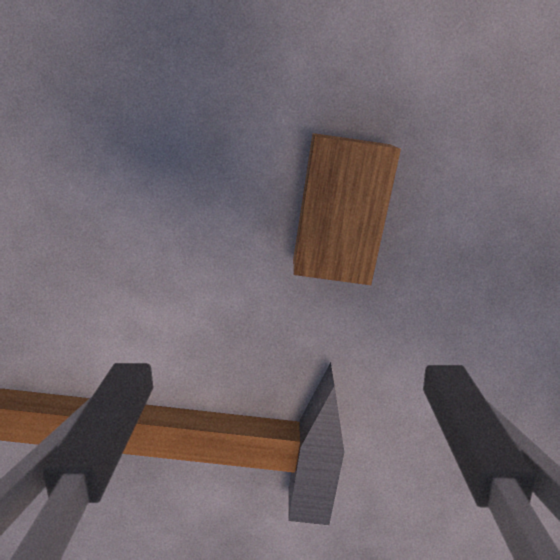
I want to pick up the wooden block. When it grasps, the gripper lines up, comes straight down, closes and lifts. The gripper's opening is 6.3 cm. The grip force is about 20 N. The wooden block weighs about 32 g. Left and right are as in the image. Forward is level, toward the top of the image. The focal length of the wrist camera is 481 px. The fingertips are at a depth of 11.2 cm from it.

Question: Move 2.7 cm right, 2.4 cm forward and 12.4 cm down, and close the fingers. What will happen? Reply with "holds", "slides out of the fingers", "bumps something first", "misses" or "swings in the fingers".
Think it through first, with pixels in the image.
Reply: Open fingertips: (278, 186) and (416, 186)
Their height above the table: 1.1 cm
Way in: clear.
The fingers overlap it by 1.2 cm from their tips.
Width at the pads: 3.7 cm
Once gripped, the pads press on it about 10° from head-on.
Weight: about 32 g
Center of mass: (341, 209), 1.1 cm horizontally from the middle of where it's gripped
The pads can hold that.
Answer: holds

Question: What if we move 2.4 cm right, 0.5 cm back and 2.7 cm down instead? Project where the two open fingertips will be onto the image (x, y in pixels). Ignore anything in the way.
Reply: (262, 340) and (481, 341)

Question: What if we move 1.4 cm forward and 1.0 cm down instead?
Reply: (158, 302) and (418, 303)

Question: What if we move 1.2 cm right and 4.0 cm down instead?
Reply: (225, 308) and (429, 309)

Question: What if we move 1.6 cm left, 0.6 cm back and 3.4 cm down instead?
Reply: (130, 333) and (338, 334)
